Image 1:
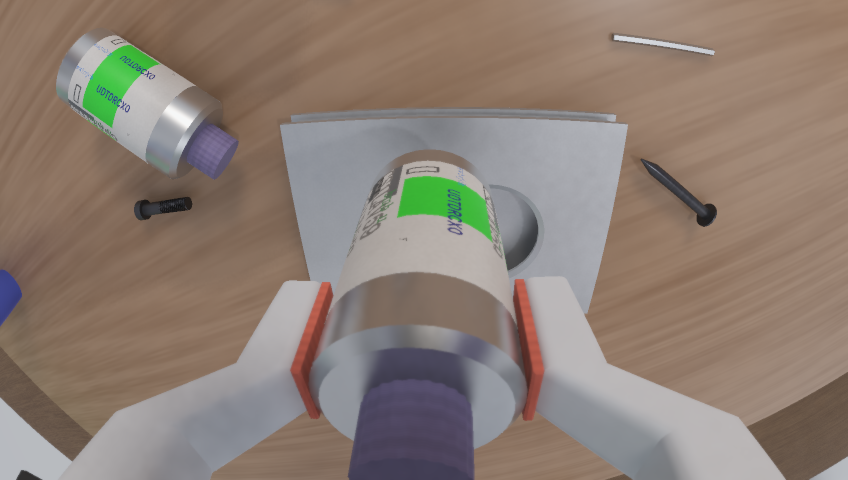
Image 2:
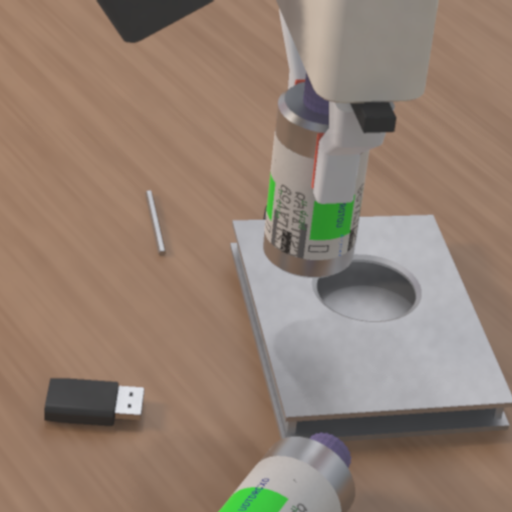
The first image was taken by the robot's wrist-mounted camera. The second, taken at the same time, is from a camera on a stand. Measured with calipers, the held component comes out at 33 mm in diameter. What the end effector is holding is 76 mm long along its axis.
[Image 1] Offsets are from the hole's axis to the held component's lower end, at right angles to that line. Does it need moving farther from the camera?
Yes.
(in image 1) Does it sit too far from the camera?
No.
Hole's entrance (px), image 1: [486, 237]
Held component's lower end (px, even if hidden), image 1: [430, 204]
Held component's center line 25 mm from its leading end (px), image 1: [426, 259]
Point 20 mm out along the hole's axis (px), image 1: [491, 270]
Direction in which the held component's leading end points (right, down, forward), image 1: [0.05, -0.54, 0.84]
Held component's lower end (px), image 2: [308, 253]
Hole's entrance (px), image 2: [367, 287]
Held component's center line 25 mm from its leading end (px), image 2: [315, 197]
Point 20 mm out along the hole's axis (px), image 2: [373, 245]
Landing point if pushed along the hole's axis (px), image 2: [299, 321]
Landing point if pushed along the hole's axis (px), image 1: [433, 160]
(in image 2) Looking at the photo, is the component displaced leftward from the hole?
Yes
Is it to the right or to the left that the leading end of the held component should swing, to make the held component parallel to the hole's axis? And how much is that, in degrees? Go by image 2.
0.0 degrees
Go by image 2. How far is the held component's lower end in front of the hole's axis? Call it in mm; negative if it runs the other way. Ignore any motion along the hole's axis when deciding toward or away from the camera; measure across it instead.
27.1
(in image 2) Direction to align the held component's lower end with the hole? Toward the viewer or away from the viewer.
Away
